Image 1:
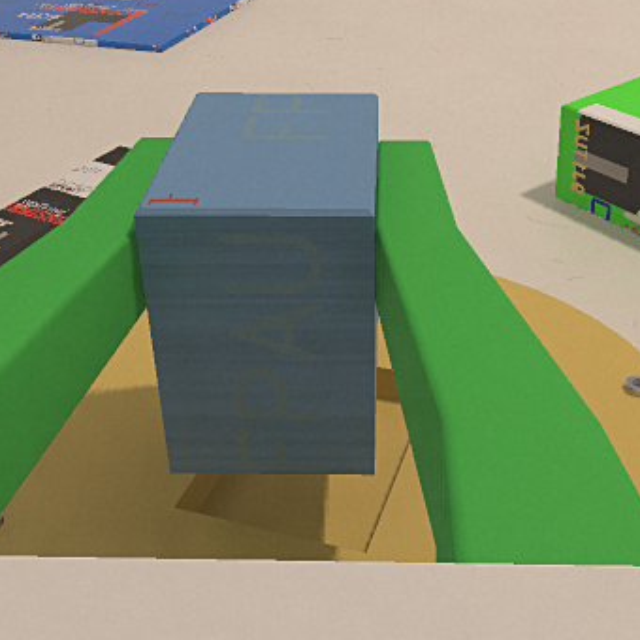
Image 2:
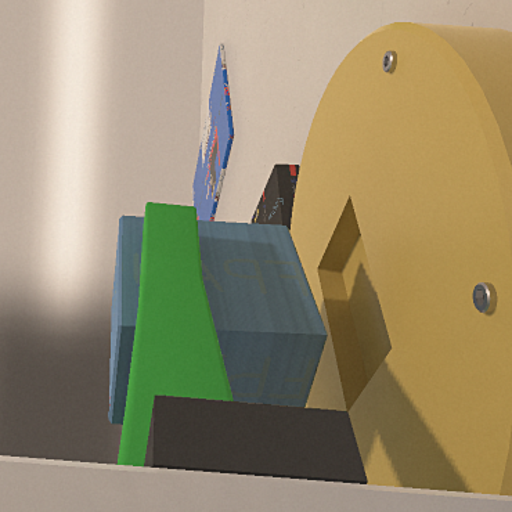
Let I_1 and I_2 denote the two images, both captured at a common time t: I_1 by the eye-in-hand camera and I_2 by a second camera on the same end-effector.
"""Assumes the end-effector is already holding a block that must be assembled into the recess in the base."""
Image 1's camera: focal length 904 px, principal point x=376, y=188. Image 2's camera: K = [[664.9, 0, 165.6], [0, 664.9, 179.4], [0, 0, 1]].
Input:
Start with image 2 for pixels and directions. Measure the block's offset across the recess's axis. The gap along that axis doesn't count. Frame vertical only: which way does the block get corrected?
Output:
Toward the top
